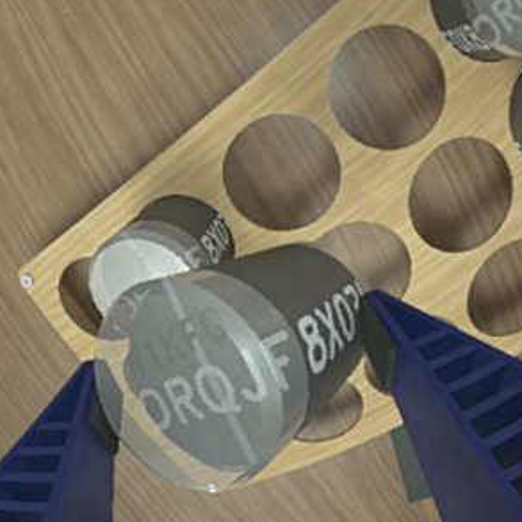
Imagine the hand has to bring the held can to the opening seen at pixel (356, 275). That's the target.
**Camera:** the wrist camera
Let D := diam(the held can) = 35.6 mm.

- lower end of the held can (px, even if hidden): [306, 313]
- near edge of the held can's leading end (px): [308, 248]
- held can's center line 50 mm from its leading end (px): [167, 395]
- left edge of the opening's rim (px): [300, 281]
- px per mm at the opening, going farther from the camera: 2.7
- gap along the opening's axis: 41.5 mm
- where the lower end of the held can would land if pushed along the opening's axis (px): [310, 248]
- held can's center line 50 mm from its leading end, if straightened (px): [283, 480]
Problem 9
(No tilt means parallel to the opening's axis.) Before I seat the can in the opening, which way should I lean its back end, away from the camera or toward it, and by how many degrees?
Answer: Away from the camera, by 15.8 degrees.
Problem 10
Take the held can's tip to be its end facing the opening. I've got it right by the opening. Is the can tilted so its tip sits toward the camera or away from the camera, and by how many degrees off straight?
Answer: Tip away from the camera, 15.8°
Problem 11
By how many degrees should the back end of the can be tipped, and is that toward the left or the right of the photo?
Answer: 19.8°, toward the right.
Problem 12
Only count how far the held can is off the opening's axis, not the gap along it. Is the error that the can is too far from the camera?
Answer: No
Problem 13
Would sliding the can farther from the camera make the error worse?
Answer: No
